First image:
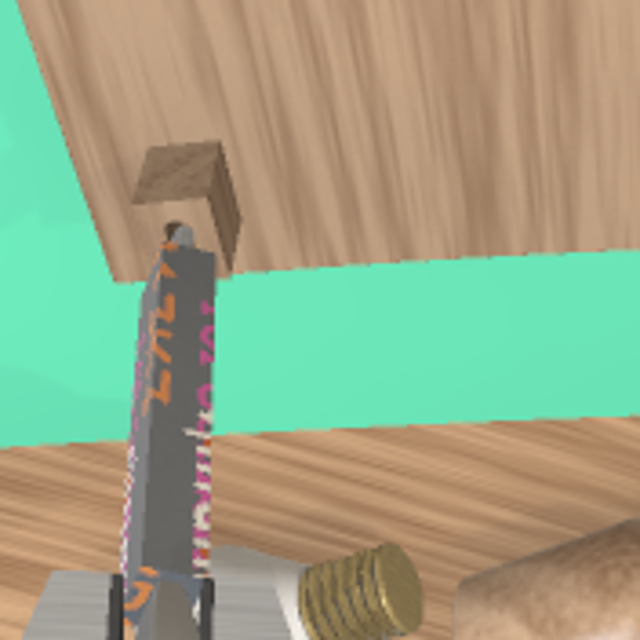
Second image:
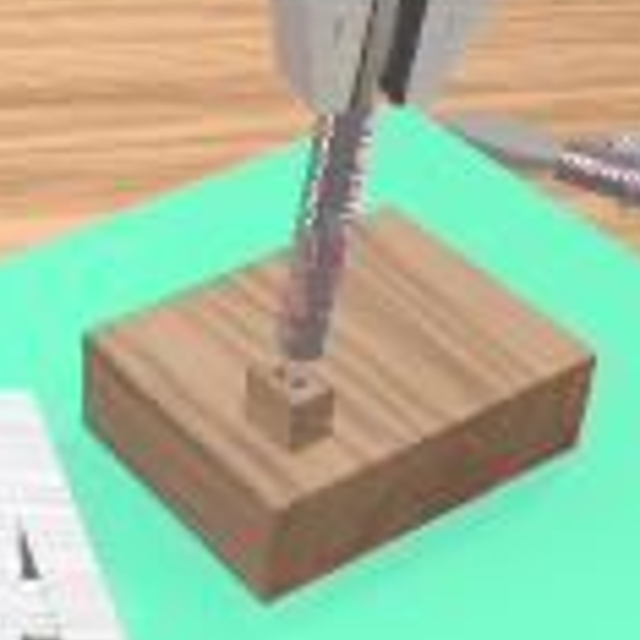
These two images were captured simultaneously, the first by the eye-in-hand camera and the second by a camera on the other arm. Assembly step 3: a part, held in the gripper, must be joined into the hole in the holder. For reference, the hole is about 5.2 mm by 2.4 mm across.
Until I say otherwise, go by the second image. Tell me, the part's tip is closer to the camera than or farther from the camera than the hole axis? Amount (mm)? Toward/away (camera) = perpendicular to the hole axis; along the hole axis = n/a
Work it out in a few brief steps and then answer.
The second image: tip at (290, 373), hole at (291, 376)
The first image: tip at (180, 243), hole at (181, 242)
Let g be the gap along the axis, d the offset away from the second image's camera, and s the offset to the right in the second image
s ≈ -0.2 mm
In the second image it looks 0.4 mm out along the axis: 0.77 g + 0.64 d = 0.4
In the first image it looks 0.1 mm out along the axis: 0.66 g - 0.71 d + 0.24 s = 0.1
Solving: g = 0.4 mm, d = 0.2 mm
=> Farther, 0.2 mm
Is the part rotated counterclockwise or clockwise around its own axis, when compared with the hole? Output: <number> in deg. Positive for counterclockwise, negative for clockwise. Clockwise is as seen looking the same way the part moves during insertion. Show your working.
Across its tip, its midline runs from (283, 373) to (296, 373)
Matched to the hole, that would run from (285, 375) to (295, 372)
So it's rolled about 30° clockwise
=> -30
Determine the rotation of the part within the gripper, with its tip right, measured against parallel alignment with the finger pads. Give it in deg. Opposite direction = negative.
0
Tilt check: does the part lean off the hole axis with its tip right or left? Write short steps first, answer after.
Tip at (290, 373)
30 mm back along its center line: (330, 190)
If it were straight, that would be at (308, 197)
The difference has a component of 20.9 px right
At about 7.8 px/mm, that's 20.9 / 7.8 = 2.7 mm
Its rear end leans asin(2.7 / 30) = 5° that way, so its tip points left
=> Left
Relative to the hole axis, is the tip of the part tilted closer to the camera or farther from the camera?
Closer
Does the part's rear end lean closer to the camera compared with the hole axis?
No
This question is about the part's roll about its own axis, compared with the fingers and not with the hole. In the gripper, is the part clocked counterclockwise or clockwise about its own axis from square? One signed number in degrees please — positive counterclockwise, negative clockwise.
-14
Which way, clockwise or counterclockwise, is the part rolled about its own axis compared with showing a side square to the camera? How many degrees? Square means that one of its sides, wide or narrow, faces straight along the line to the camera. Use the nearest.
Can't tell exactly from this view: probably between 5° counterclockwise and 66° counterclockwise. A closer look or another angle would help.
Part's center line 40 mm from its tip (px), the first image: (162, 567)
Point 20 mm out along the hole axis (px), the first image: (146, 389)
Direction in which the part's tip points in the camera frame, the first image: [-0.01, -0.78, 0.62]
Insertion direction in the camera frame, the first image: [0.11, -0.79, 0.60]
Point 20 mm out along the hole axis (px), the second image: (303, 262)
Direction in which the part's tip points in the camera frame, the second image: [-0.08, 0.80, 0.60]
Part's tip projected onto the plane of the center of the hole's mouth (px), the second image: (290, 375)
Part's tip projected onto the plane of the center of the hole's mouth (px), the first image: (180, 241)
